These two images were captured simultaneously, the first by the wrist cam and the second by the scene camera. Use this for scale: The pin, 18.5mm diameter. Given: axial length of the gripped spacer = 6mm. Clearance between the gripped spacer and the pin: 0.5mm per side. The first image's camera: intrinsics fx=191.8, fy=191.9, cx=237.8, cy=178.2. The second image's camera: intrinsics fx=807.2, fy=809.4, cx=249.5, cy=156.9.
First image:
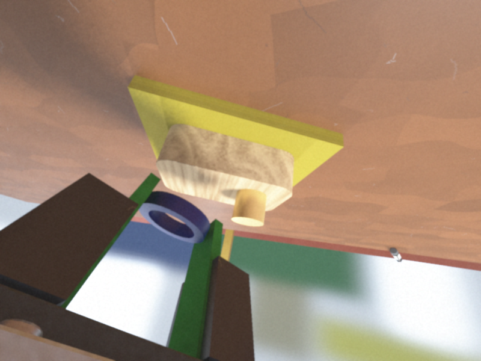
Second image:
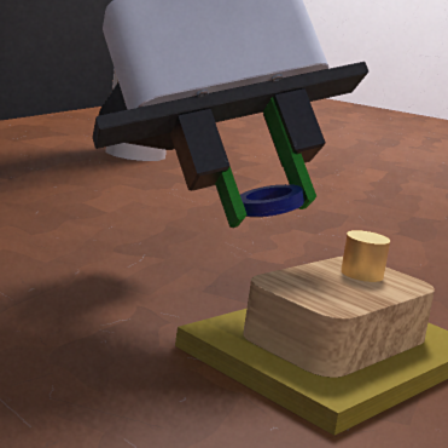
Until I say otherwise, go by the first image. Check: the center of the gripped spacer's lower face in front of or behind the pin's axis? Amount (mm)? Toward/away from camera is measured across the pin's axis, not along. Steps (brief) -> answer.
The first image: leading end at (179,212), pin at (247,221)
The second image: leading end at (271,207), pin at (368,237)
Let g be the gap along the axis, d the offset away from the first image's camera, and s the offset to the right in the first image
s ≈ -32.5 mm
In the first image it looks 0.9 mm out along the axis: 0.98 g + 0.22 d + 0.03 s = 0.9
In the second image it looks -41.5 mm across the axis (right is positive): 0.88 d + 0.48 s = -41.5
Solving: g = 8.5 mm, d = -29.4 mm
Answer: In front, 29.4 mm
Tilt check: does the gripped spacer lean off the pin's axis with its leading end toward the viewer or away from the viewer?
Away
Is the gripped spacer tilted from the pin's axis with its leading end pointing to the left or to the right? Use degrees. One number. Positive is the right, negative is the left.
12
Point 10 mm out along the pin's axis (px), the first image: (244,239)
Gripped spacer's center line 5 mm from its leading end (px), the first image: (172,223)
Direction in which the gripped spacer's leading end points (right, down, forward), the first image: [0.33, -0.72, 0.61]
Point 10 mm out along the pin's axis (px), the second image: (372,214)
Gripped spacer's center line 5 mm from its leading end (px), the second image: (269,195)
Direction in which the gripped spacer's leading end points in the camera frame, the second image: [0.16, 0.97, 0.20]
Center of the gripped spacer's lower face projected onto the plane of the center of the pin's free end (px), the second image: (268,227)
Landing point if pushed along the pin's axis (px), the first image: (185,192)
